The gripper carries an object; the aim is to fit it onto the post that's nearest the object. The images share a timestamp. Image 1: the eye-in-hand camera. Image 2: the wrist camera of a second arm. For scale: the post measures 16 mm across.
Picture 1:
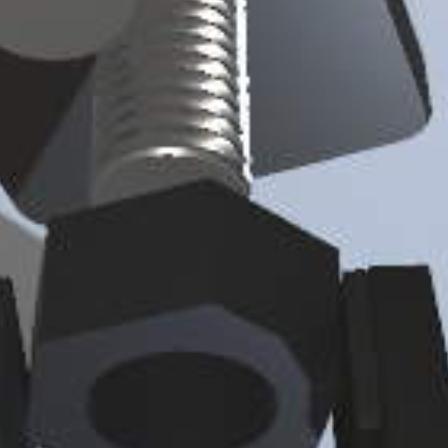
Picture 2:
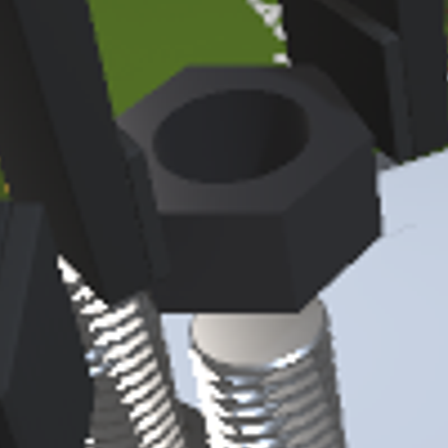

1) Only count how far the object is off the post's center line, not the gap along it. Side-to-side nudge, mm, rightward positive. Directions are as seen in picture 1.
-1.2 mm

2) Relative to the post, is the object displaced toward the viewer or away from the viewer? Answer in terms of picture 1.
Toward the viewer
